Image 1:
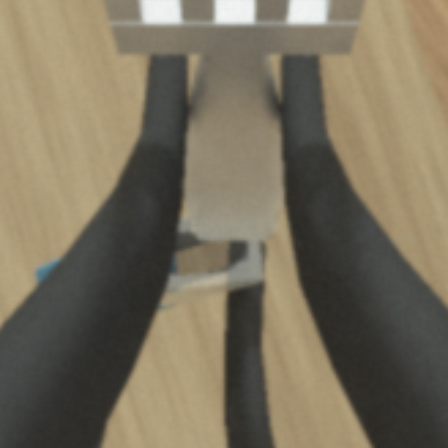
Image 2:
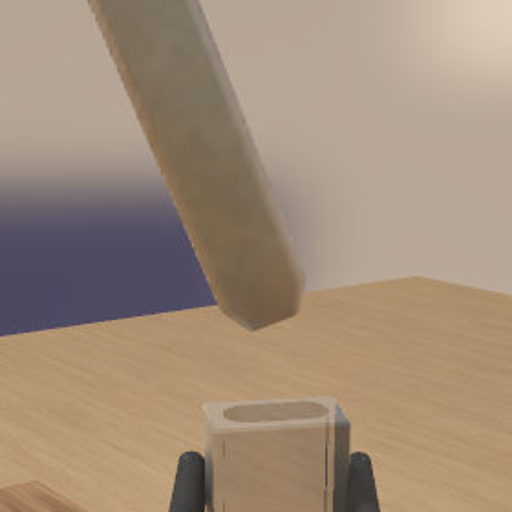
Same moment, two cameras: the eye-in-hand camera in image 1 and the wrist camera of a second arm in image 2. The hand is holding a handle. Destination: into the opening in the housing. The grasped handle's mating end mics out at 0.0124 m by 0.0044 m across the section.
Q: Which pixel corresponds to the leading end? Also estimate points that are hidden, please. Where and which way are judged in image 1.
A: (233, 228)

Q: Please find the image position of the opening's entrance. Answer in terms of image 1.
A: (204, 251)

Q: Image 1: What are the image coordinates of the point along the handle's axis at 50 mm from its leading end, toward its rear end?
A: (234, 170)

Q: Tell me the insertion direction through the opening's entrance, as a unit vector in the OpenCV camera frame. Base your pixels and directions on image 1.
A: [-0.40, 0.25, 0.88]

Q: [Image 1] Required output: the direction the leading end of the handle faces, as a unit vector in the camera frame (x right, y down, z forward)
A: [-0.04, 0.26, 0.96]

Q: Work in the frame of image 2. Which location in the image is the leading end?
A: (274, 320)

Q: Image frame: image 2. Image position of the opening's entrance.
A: (275, 411)

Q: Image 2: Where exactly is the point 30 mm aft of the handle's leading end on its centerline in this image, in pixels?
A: (185, 103)

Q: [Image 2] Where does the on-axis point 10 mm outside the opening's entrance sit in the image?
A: (276, 341)

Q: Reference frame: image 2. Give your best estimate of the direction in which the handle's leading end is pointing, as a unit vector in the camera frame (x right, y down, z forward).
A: [0.35, 0.86, 0.38]

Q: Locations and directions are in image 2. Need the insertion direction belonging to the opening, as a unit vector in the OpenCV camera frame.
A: [-0.01, 0.93, 0.37]

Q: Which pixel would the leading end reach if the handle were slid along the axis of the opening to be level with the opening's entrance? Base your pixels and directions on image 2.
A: (274, 407)

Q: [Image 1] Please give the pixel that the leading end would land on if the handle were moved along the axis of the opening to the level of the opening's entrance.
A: (203, 239)

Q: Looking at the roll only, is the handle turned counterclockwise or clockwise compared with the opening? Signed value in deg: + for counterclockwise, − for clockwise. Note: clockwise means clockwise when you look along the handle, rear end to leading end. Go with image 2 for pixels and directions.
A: -8

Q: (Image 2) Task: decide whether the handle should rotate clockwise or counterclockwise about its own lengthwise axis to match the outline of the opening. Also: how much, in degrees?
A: Counterclockwise, 8 deg

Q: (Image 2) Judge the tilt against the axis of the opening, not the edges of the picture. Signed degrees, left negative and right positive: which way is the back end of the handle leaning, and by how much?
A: -22°

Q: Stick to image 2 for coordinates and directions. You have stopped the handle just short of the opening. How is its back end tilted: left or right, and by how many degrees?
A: Left, 22°

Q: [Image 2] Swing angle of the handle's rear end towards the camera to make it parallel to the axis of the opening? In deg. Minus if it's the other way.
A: -1

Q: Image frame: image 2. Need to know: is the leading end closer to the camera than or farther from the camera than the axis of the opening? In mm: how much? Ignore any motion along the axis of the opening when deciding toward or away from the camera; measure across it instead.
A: Farther, 1.8 mm

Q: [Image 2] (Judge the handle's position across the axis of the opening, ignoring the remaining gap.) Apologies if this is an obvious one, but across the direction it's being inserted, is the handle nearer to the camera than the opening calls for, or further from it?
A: further
